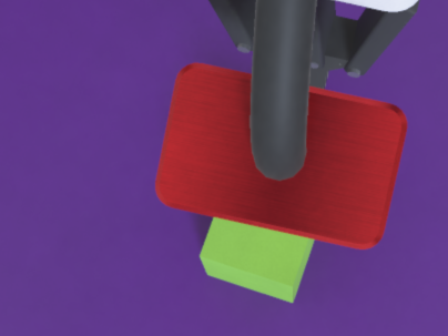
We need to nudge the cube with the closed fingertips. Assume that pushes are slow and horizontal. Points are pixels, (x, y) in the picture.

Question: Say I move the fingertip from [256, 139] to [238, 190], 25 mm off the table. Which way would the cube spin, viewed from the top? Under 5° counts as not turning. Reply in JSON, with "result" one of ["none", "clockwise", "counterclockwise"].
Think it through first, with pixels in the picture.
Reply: In the picture, it goes mostly down.
The center of mass is at [263, 237]. Projected to the push's height, it's at [262, 232].
The push's line passes left of the center of mass.
Pushing down, left of the center of mass, turns it counterclockwise.
Answer: {"result": "counterclockwise"}
